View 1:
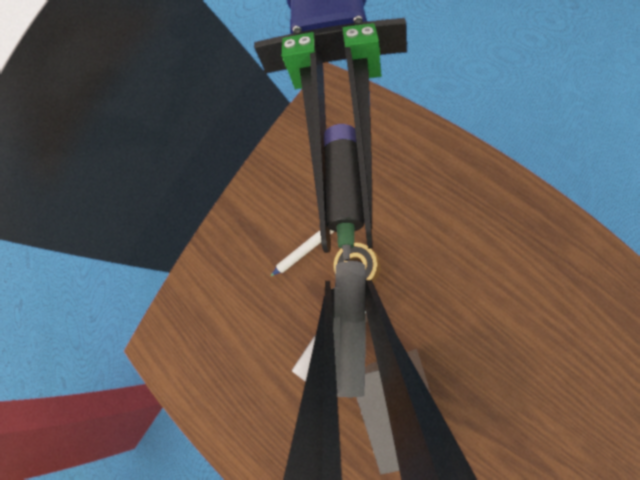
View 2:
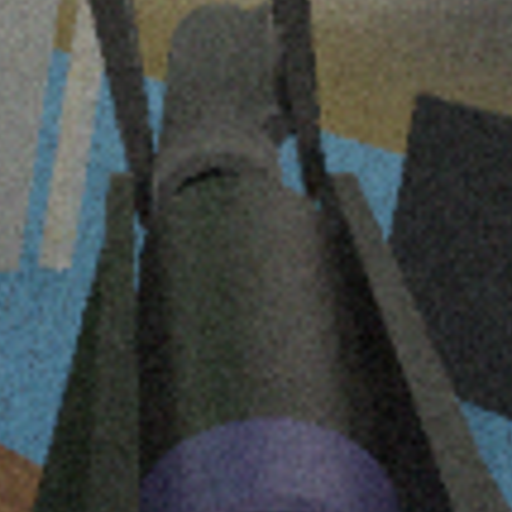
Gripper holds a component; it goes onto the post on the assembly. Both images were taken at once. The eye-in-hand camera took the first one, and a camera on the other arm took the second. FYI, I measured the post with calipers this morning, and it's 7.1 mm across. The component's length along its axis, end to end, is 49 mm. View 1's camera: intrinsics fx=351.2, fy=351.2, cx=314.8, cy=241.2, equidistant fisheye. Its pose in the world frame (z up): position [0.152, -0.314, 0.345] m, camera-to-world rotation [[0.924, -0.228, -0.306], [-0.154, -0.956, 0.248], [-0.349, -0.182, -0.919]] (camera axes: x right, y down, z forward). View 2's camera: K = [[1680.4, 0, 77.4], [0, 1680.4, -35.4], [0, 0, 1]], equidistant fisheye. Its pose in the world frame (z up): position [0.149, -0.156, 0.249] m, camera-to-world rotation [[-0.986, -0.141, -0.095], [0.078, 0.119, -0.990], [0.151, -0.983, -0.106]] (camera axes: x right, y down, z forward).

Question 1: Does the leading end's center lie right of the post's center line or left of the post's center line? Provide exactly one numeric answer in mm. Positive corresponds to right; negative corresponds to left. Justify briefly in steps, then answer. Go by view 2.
Leading end at [217, 212], post at [231, 195]
Gap along the axis ≈ 1.4 mm
Pushed straight on, it lands at [217, 219]
Its miss has a component of 15.6 px left
Scale that way ≈ 11.99 px/mm
Offset = 15.6 / 11.99 = 1.3 mm
=> -1.3
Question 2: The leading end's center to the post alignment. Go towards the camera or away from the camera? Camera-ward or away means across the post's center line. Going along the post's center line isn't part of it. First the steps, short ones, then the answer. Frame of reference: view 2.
View 2: leading end at [217, 212], post at [231, 195]
View 1: leading end at [350, 264], post at [346, 260]
Let g be the gap along the axis, d the offset away from view 2's camera, and s the offset to the right in view 2
s ≈ -1.3 mm
In view 2 it looks -1.3 mm out along the axis: 0.38 g - 0.93 d - 0.01 s = -1.3
In view 1 it looks 1.9 mm out along the axis: 0.96 g + 0.3 d = 1.9
Solving: g = 1.4 mm, d = 2.0 mm
=> towards
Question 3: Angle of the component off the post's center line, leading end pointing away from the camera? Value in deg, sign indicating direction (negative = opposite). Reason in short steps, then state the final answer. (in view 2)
Leading end at [217, 212]
30 mm back along its center line: [219, 103]
If it were straight, that would be at [208, 98]
The difference has a component of 6.5 px away from the camera
At about 9.32 px/mm, that's 6.5 / 9.32 = 0.7 mm
Its tail end leans asin(0.7 / 30) = 1° that way, so its leading end points towards the camera
=> -1
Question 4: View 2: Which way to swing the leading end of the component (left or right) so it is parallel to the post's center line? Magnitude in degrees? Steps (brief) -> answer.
Leading end at [217, 212]
30 mm back along its center line: [219, 103]
If it were straight, that would be at [208, 98]
The difference has a component of 10.4 px right
At about 9.86 px/mm, that's 10.4 / 9.86 = 1.1 mm
Its tail end leans asin(1.1 / 30) = 2° that way, so its leading end points left
=> 2° right
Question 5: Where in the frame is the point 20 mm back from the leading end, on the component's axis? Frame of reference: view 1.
[350, 317]
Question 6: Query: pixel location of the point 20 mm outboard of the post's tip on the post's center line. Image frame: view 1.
[348, 312]
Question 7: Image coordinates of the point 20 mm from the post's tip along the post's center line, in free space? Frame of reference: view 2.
[223, 115]
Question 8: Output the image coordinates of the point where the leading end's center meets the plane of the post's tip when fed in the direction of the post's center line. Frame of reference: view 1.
[350, 261]
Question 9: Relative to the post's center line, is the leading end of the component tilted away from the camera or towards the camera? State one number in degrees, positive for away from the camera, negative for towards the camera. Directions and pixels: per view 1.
-1
